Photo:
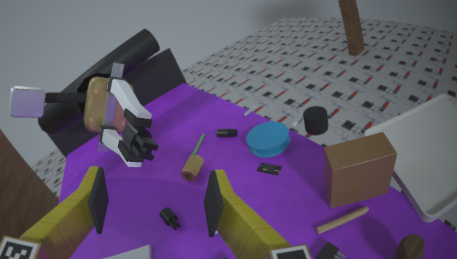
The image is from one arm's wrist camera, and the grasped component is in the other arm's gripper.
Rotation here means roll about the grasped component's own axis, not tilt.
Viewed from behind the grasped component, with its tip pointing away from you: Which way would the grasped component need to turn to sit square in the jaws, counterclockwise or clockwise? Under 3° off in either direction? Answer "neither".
Clockwise

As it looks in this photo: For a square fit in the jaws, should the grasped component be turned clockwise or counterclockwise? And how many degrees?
10° counterclockwise

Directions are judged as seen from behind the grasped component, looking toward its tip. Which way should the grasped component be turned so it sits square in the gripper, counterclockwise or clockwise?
Clockwise
